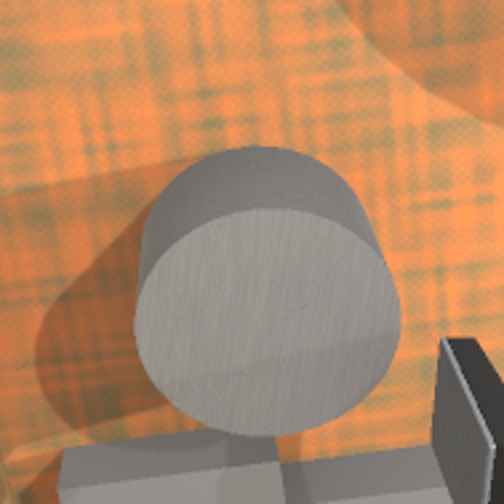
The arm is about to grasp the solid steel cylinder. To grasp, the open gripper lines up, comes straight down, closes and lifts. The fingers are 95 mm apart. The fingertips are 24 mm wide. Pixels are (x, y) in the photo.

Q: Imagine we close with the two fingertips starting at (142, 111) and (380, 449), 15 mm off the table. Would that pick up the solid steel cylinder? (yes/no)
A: yes
